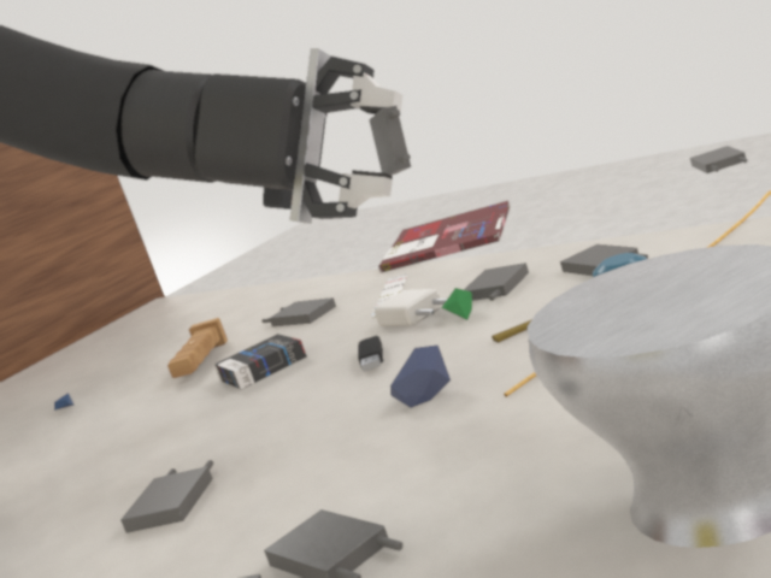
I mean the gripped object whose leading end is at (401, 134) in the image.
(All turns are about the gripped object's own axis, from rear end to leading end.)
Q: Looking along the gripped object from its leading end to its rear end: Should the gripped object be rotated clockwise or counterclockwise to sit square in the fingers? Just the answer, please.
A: clockwise
